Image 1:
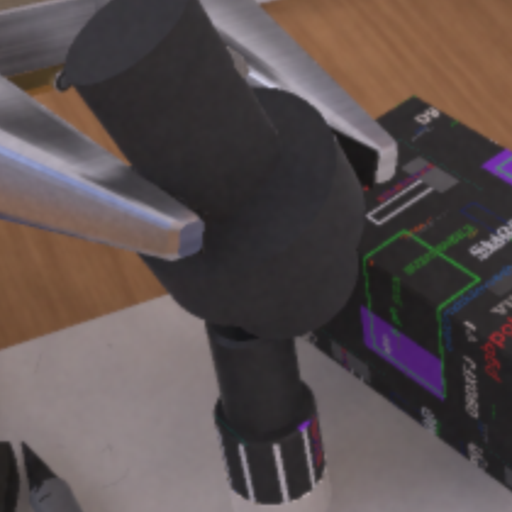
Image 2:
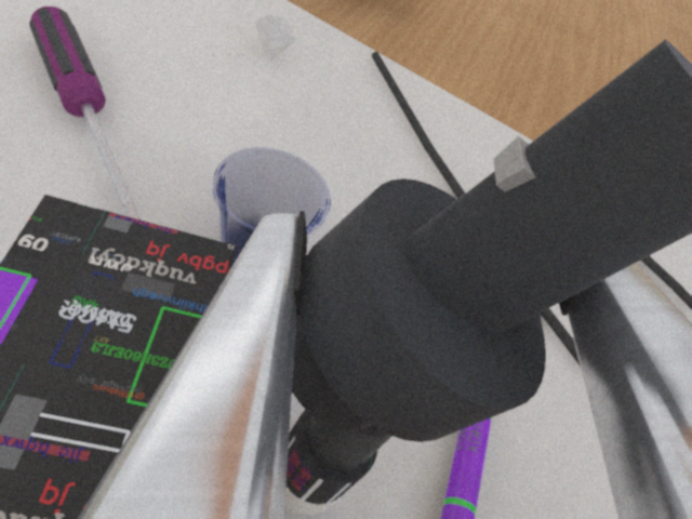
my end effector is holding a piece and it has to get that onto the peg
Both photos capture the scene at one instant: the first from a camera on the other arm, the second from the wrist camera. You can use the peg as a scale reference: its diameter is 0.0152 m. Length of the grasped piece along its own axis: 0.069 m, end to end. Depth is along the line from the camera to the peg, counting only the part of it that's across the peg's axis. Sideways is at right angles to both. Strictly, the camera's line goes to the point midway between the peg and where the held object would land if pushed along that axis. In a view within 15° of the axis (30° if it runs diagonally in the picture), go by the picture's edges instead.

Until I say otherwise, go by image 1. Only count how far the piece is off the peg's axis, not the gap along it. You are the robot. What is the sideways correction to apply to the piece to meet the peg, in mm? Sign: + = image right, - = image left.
-8.9 mm
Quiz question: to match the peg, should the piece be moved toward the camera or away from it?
Toward it
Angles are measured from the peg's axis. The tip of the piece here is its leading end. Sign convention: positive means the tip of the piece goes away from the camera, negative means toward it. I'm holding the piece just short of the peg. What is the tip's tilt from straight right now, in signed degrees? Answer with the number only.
12
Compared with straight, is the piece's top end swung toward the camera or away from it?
The top end is swung toward the camera.
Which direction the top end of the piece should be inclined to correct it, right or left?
It should be inclined to the right.
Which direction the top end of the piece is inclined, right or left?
It is inclined to the left.
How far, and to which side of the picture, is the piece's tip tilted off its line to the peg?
15° to the right
